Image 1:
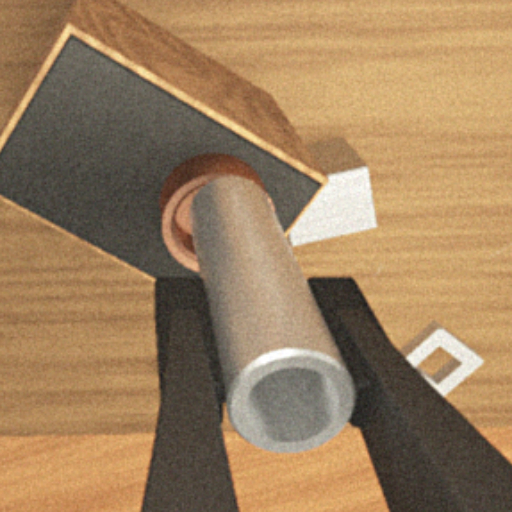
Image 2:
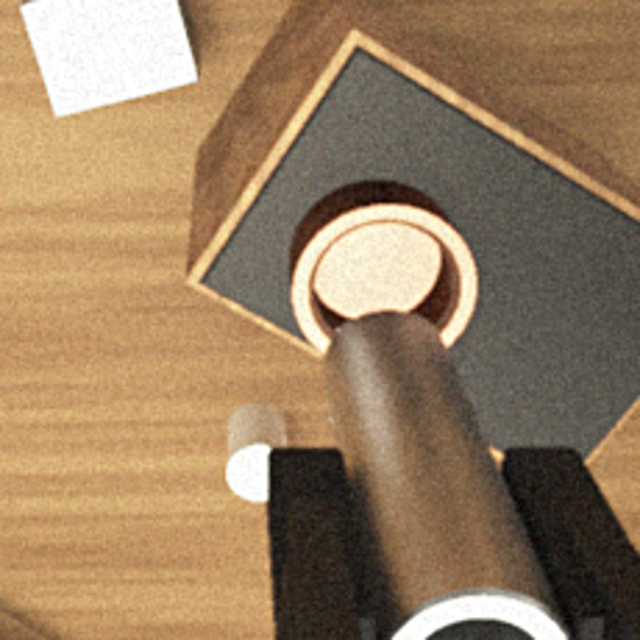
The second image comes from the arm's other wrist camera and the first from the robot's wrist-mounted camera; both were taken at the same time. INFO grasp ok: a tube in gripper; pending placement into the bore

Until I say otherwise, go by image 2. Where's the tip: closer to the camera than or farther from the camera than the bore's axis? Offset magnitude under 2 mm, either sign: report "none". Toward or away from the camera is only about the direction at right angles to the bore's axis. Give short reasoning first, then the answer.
Image 2: tip at [385, 366], bore at [384, 291]
Image 1: tip at [229, 214], bore at [218, 225]
Let g be the gap along the axis, d the offset away from image 2's camera, and s the offset to the right in image 2
s ≈ -3.5 mm
In image 2 it looks 10.7 mm out along the axis: 0.45 g + 0.89 d + 0.02 s = 10.7
In image 1 it looks -1.9 mm out along the axis: 0.51 g - 0.86 d + 0.05 s = -1.9
Solving: g = 9.2 mm, d = 7.5 mm
Answer: farther
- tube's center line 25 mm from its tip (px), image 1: [249, 275]
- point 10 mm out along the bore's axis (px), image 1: [224, 246]
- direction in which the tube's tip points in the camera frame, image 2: [0.01, -0.32, 0.95]
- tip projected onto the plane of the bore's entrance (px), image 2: [376, 337]
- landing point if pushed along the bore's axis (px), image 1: [223, 195]
